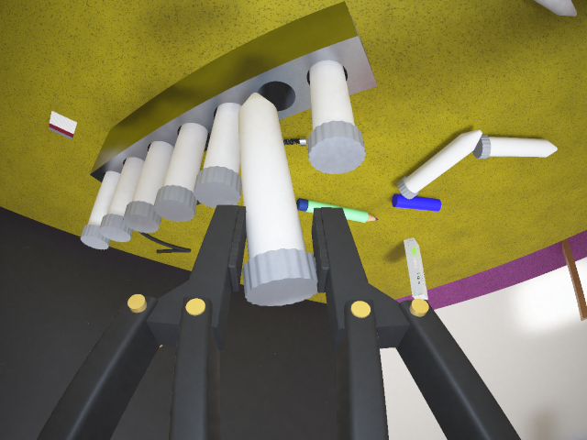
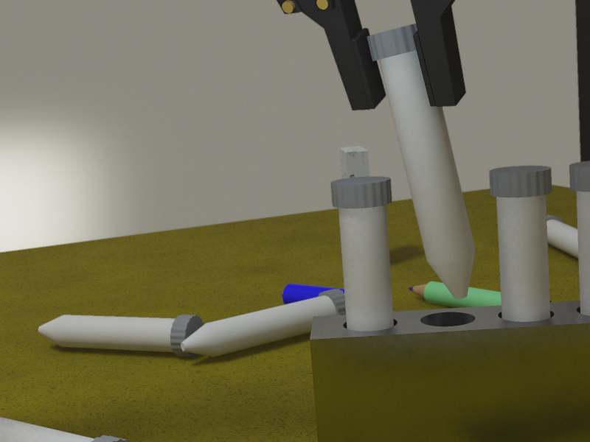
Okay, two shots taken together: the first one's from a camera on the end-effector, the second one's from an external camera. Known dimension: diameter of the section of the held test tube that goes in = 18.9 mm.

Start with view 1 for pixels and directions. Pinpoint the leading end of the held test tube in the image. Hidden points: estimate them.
[255, 96]
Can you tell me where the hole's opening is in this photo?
[276, 96]
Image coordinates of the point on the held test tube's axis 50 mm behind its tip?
[263, 163]
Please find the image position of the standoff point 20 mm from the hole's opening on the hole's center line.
[274, 119]
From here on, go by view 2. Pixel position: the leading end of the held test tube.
[461, 297]
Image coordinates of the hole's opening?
[447, 319]
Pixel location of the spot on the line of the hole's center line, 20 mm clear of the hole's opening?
[445, 270]
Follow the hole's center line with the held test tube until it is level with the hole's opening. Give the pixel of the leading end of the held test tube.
[462, 327]
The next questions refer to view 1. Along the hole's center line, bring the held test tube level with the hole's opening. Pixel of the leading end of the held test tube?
[257, 83]
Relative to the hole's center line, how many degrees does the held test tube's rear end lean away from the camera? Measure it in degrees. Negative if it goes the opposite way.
-5
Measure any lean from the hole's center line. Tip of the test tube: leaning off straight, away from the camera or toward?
Away
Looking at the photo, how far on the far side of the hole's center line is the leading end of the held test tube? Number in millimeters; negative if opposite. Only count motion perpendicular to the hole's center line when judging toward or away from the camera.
-8.2
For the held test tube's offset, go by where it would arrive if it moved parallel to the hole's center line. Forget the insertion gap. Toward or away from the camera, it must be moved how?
Away from the camera
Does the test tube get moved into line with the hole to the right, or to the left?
right
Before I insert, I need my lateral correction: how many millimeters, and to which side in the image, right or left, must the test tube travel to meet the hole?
11.2 mm, right
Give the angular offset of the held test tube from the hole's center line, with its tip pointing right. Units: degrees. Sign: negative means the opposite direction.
-8
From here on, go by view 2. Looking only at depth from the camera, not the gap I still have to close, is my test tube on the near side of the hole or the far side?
It's on the near side.
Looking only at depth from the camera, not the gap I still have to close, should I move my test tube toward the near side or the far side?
Toward the far side.
